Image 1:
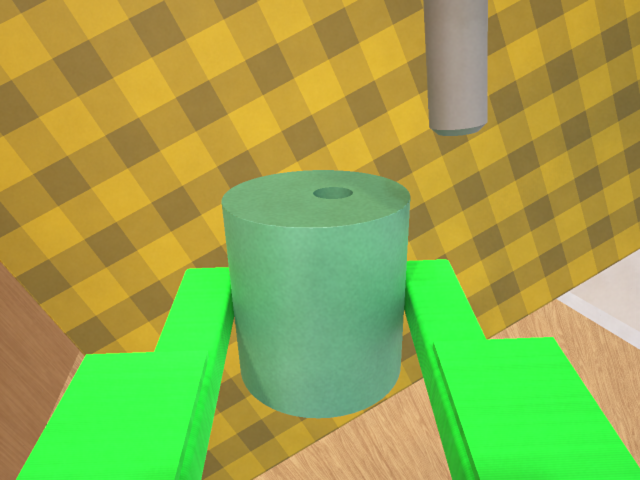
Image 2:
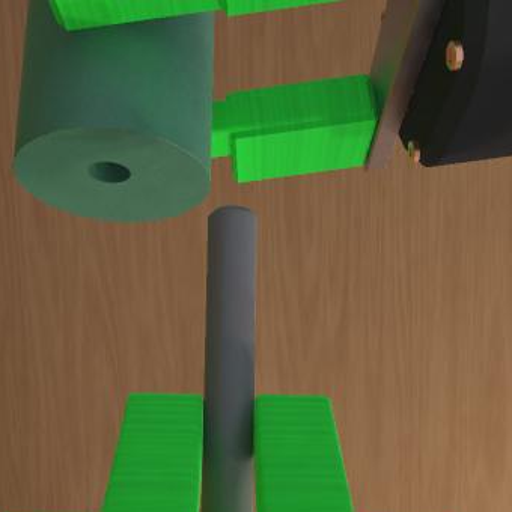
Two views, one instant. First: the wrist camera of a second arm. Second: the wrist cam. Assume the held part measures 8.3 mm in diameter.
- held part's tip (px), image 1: [457, 131]
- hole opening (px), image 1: [332, 192]
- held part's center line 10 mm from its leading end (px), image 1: [456, 60]
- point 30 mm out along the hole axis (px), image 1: [331, 41]
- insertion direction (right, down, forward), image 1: [0.02, 0.92, 0.39]
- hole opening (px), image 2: [109, 172]
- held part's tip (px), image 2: [232, 211]
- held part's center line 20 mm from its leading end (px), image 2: [230, 328]
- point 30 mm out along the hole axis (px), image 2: [100, 315]
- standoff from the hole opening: 17 mm
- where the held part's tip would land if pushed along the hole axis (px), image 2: [234, 121]
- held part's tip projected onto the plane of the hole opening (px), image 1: [448, 236]
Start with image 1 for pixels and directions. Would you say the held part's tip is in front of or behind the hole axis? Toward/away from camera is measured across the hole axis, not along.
in front
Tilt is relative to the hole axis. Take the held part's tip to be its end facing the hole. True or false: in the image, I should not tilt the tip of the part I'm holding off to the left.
False
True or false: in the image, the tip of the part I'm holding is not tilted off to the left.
True
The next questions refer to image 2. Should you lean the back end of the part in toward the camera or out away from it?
toward
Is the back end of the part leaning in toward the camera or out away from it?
away
